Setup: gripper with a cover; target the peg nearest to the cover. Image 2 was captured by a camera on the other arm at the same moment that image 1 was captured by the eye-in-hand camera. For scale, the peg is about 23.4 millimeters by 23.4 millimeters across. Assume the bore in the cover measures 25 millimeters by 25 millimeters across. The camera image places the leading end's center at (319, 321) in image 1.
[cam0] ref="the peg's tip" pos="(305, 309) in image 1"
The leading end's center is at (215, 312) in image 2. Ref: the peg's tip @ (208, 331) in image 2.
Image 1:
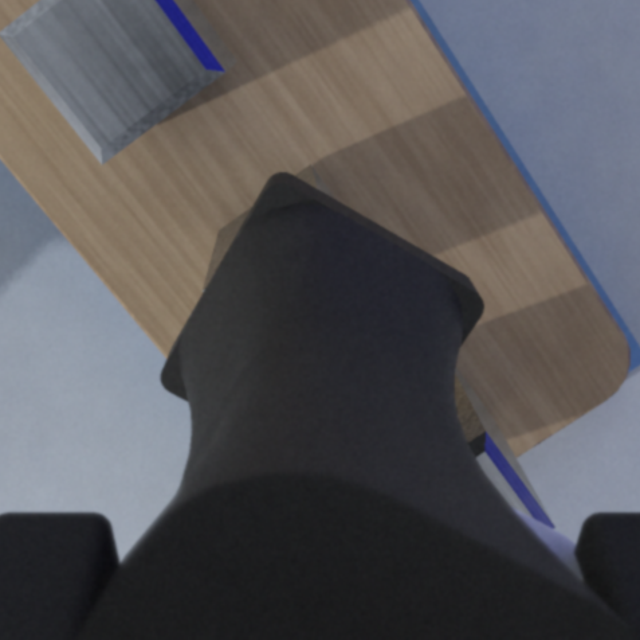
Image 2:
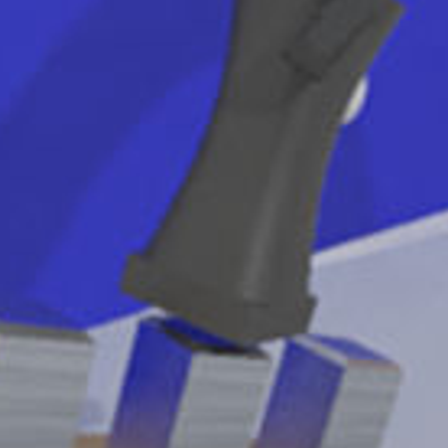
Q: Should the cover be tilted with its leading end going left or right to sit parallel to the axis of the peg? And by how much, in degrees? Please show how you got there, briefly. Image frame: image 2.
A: Leading end at (215, 312)
50 mm back along its center line: (281, 103)
If it were straight, that would be at (278, 103)
The difference has a component of 2.9 px right
At about 4.42 px/mm, that's 2.9 / 4.42 = 0.7 mm
Its back end leans asin(0.7 / 50) = 1° that way, so its leading end points left
Final answer: 1° right

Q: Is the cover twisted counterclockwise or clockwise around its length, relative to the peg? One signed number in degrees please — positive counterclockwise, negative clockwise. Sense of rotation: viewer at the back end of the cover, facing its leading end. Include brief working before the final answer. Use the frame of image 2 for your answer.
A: Across its leading end, its midline runs from (154, 286) to (280, 340)
Matched to the peg, that would run from (175, 287) to (261, 341)
So it's rolled about 24° counterclockwise
Final answer: +24

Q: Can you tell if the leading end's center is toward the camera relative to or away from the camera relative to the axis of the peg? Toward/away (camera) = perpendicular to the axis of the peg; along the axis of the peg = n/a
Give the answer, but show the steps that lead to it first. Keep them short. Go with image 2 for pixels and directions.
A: Image 2: leading end at (215, 312), peg at (208, 331)
Image 1: leading end at (319, 321), peg at (305, 309)
Let g be the gap along the axis, d the offset away from image 2's camera, and s the offset to the right in image 2
s ≈ 0.4 mm
In image 2 it looks 4.7 mm out along the axis: 0.98 g + 0.21 d = 4.7
In image 1 it looks 1.9 mm across the axis (right is positive): 0.98 d - 0.18 s = 1.9
Solving: g = 4.4 mm, d = 2.0 mm
Final answer: away

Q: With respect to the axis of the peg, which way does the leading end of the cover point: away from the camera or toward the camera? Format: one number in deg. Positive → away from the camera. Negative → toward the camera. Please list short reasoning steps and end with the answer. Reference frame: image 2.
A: If it were straight, the cover would be seen about 79° from end-on
It's seen about 77° from end-on
Its back end leans 79 - 77 = 2° toward the camera, so its leading end points away from the camera
Final answer: +2

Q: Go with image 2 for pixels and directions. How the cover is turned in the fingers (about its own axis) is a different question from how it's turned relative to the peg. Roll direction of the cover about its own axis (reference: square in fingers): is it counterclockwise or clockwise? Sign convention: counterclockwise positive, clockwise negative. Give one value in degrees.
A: -30
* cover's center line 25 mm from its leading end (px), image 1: (321, 390)
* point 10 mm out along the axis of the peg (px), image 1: (307, 331)
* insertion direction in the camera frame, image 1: [-0.04, -0.28, 0.96]
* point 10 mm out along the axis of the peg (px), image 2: (220, 290)
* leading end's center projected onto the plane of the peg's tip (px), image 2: (210, 330)
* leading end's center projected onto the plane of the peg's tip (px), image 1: (318, 312)

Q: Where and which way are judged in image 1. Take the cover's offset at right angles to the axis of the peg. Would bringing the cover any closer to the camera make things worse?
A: No
